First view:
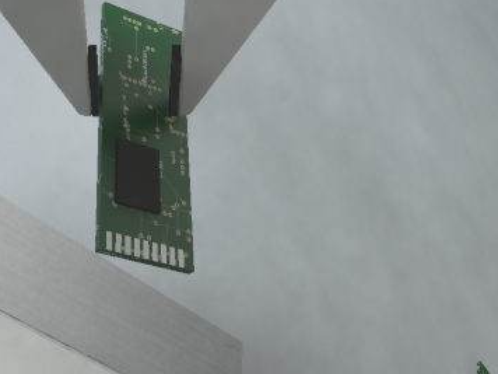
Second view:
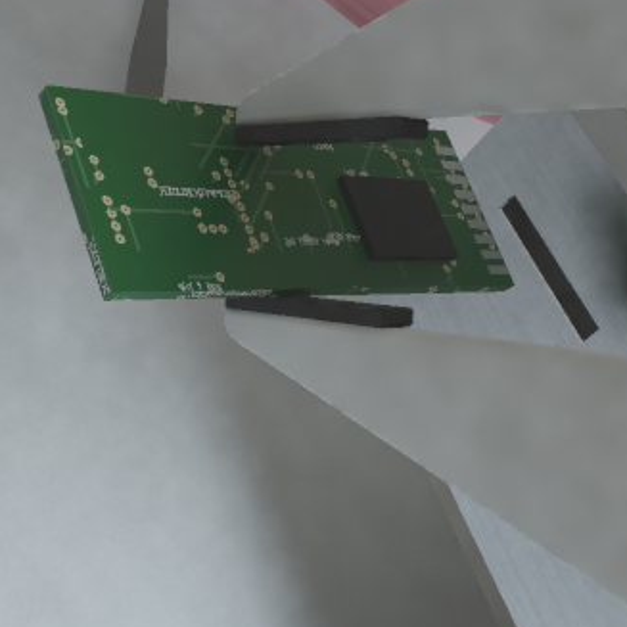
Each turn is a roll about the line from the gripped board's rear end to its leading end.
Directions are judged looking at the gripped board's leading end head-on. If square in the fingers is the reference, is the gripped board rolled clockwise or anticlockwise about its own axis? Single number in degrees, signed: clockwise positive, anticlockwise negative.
+32.0
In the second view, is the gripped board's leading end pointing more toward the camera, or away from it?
away
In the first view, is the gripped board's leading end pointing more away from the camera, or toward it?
toward
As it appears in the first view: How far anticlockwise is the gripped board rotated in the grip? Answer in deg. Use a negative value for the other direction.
-32.0
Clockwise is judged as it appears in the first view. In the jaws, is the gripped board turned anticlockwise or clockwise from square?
clockwise
